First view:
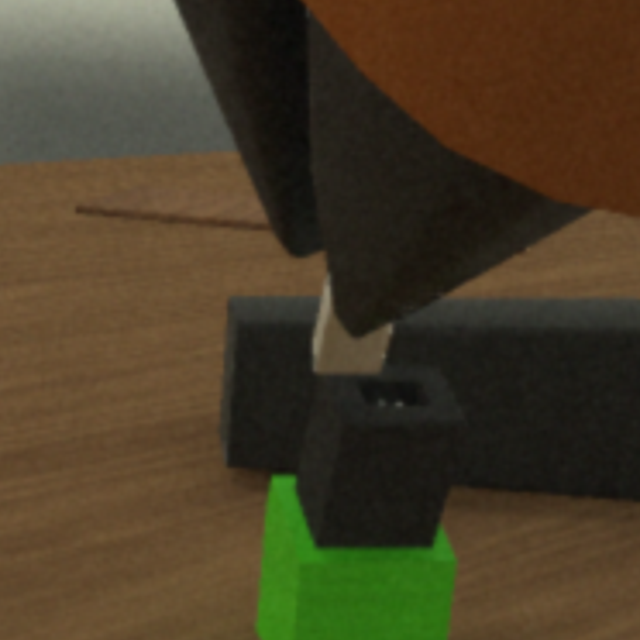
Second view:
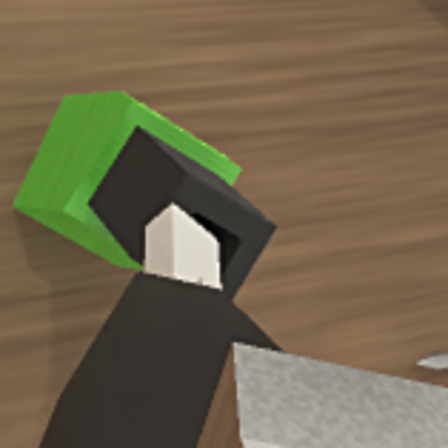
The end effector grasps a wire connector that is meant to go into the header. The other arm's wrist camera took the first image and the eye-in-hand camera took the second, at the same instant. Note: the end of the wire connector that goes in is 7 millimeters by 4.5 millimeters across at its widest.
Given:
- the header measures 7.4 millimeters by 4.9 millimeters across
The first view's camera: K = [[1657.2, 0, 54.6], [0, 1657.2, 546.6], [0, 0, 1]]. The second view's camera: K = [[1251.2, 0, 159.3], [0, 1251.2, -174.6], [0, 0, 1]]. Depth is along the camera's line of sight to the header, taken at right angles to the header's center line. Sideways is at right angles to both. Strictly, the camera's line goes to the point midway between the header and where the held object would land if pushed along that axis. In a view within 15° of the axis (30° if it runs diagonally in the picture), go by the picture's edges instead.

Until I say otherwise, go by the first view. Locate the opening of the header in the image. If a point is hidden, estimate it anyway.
[393, 392]
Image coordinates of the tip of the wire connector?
[346, 357]
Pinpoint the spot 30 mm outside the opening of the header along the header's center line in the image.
[455, 138]
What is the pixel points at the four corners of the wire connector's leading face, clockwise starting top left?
[312, 339], [377, 339], [380, 375], [314, 374]
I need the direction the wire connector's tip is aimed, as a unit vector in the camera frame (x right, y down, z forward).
[0.02, 0.45, 0.89]
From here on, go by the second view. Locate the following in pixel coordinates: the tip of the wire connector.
[181, 233]
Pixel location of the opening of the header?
[207, 244]
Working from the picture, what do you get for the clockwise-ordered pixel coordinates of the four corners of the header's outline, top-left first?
[194, 210], [243, 239], [220, 277], [170, 248]
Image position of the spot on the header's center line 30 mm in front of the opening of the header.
[333, 374]
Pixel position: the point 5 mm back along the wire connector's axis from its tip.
[182, 263]
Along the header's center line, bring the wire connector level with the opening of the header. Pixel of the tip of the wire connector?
[167, 218]
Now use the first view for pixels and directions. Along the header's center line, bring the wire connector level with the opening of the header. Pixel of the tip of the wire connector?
[338, 390]
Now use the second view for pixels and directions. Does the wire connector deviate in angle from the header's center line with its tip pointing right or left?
right
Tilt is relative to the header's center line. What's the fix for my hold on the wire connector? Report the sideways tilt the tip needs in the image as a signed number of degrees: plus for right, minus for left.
-24°
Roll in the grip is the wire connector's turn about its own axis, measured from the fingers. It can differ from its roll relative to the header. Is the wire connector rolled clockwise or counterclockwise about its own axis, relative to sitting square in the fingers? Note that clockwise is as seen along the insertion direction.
clockwise
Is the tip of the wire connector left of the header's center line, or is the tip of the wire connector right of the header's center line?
left
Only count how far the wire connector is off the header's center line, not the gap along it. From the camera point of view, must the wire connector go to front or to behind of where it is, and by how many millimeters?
To behind, 6.0 mm
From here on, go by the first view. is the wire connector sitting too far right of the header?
no
